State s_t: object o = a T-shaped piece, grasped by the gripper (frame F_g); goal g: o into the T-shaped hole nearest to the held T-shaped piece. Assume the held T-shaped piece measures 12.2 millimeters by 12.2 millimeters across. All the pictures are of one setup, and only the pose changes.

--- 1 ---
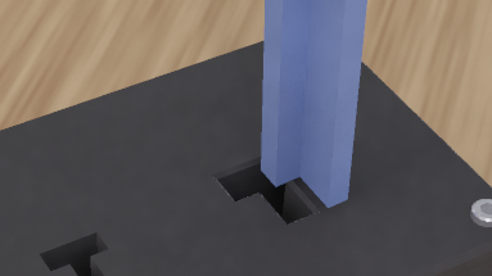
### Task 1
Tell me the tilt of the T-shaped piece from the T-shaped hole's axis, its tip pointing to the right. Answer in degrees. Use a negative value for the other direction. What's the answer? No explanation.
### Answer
+3

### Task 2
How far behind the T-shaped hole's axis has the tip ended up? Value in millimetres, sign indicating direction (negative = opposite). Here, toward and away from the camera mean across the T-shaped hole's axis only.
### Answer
+1.7

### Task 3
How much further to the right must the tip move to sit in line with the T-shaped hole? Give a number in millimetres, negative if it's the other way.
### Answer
-5.7

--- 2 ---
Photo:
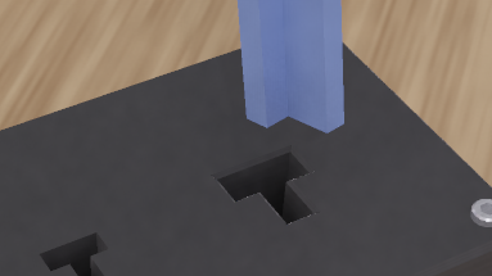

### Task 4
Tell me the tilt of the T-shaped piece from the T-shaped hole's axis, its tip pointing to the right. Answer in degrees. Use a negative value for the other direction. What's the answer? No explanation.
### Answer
+8

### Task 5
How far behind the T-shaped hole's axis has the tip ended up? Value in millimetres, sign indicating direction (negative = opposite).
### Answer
+2.3

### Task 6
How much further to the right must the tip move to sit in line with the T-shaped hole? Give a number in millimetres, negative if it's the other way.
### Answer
-3.0
